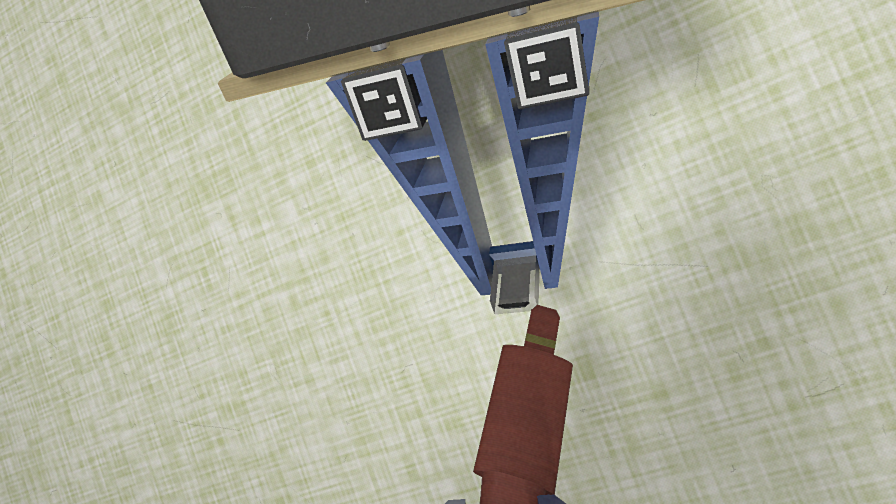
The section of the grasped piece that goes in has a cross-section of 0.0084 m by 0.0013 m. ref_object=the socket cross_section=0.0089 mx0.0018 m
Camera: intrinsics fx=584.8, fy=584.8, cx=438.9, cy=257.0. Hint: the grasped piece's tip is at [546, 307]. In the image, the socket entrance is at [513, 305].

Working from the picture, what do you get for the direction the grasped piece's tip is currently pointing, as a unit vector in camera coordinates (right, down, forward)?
[0.26, -0.74, 0.62]
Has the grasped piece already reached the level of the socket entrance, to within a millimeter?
Yes
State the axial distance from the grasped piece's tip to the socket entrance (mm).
0.5 mm
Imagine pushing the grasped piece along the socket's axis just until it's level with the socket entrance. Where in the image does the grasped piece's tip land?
[546, 306]
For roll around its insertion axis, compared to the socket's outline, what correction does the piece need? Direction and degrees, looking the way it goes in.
Counterclockwise 24°
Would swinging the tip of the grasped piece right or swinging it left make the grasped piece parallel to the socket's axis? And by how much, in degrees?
Left, 7°
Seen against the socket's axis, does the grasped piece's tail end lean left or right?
Left
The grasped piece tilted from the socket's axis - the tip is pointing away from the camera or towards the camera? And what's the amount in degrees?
Towards, 6°
